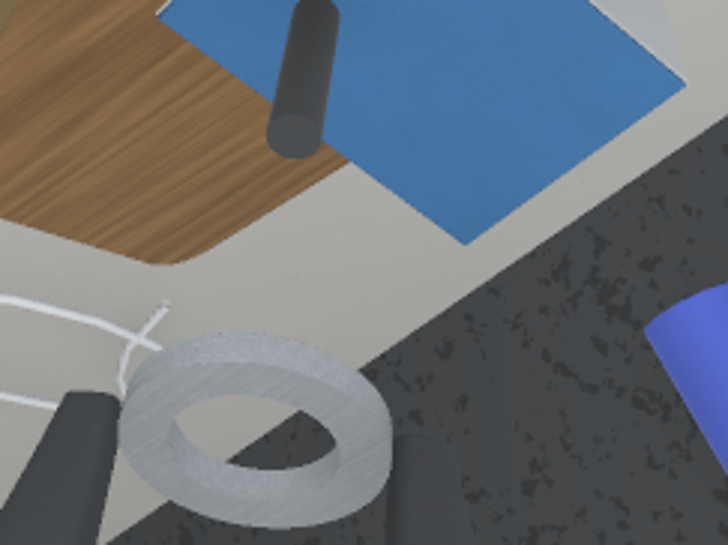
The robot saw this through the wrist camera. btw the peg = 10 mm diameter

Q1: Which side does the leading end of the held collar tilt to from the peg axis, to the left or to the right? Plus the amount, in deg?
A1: left, 2°
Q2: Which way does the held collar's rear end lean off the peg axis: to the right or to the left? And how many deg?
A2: right, 2°
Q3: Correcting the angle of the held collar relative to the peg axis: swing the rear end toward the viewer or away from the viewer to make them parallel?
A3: toward
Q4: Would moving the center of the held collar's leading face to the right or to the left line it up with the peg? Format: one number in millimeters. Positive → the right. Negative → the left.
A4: -2.0
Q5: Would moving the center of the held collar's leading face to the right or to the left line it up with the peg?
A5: left
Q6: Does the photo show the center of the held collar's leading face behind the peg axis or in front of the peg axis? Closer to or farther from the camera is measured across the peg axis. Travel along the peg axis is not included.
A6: in front
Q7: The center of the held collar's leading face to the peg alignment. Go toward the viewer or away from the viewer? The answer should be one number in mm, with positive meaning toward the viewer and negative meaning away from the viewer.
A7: -7.8
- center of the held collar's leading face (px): [256, 419]
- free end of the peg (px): [293, 137]
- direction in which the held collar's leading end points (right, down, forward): [0.14, -0.60, 0.79]
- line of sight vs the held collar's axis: 55°
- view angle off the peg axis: 37°
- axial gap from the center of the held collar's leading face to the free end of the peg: 67.7 mm
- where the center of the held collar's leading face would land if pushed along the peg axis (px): [311, 103]
